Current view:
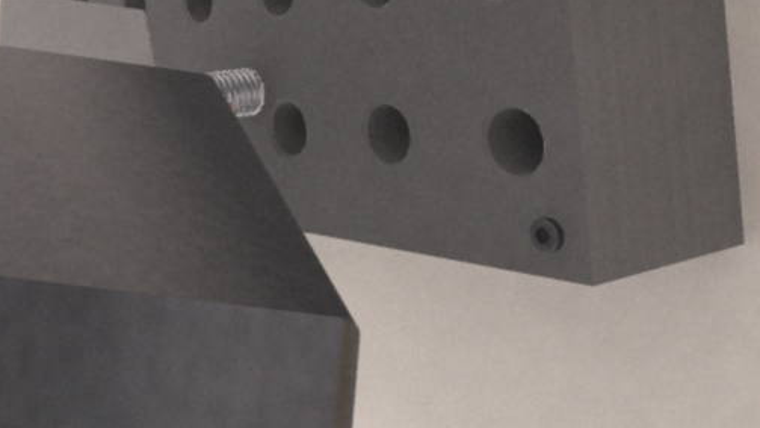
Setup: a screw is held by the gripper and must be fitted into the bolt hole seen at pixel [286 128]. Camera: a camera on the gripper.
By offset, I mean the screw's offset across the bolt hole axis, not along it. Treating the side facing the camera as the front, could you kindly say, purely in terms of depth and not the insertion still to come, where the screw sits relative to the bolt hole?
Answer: Behind it

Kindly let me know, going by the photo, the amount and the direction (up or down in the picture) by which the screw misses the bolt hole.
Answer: Up, 6.9 mm
